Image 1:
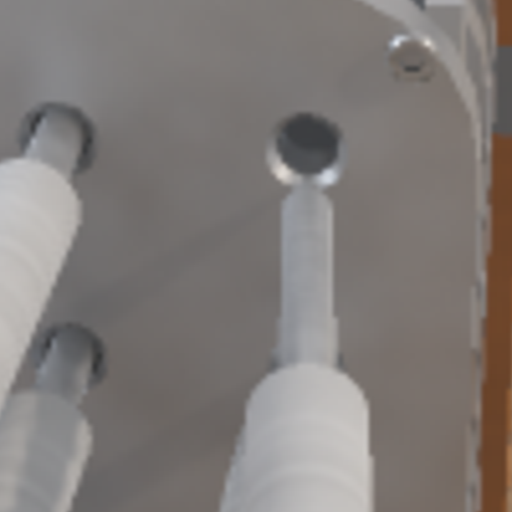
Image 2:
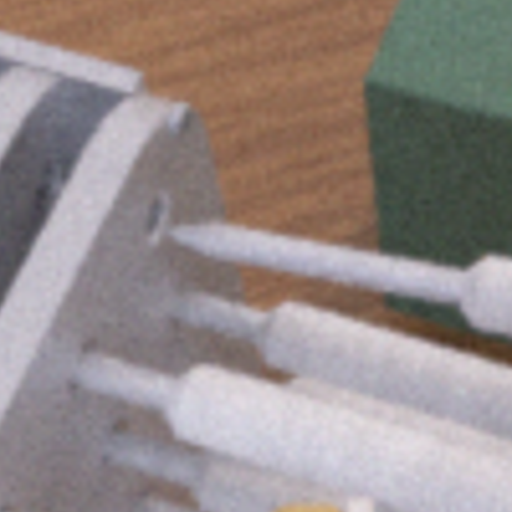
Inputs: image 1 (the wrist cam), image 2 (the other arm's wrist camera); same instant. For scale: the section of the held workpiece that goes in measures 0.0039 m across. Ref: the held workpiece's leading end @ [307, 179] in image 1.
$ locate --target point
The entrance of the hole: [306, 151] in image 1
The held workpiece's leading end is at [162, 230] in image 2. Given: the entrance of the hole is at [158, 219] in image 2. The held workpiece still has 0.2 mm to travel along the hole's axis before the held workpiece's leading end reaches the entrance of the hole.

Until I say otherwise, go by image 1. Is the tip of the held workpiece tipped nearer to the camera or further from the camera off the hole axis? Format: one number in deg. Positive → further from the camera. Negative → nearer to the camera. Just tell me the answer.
1
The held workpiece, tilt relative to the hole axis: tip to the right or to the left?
Left
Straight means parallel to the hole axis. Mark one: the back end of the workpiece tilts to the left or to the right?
right
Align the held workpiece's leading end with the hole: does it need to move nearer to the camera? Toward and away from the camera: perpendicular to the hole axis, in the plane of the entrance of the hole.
Yes
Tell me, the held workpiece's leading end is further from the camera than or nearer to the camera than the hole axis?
Further
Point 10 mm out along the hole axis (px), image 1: [292, 205]
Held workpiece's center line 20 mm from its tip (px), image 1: [307, 294]
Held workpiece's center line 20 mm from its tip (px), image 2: [329, 262]
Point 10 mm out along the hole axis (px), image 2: [238, 243]
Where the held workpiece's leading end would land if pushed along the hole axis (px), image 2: [161, 229]
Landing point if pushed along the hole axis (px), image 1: [307, 178]
